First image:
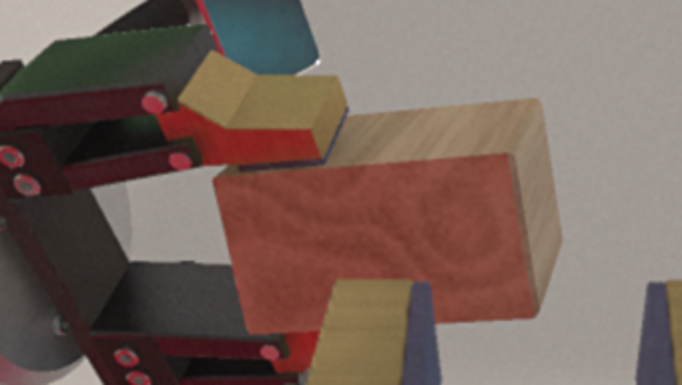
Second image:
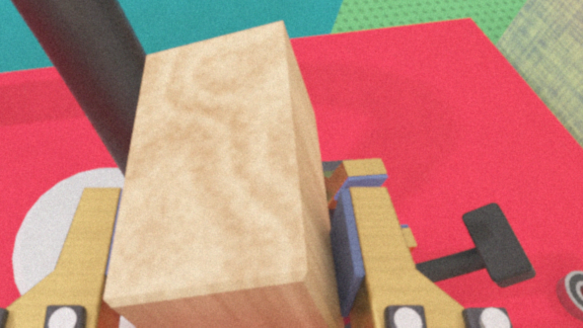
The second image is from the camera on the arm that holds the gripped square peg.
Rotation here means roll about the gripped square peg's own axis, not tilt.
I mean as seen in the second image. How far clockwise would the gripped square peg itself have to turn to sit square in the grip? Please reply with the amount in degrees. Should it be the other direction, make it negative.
18
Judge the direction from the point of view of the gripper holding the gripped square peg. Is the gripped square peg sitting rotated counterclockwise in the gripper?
Yes
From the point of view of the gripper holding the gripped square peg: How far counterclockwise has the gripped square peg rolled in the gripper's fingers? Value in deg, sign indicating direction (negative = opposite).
18
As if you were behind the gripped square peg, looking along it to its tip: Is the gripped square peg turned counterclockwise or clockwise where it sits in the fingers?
Counterclockwise
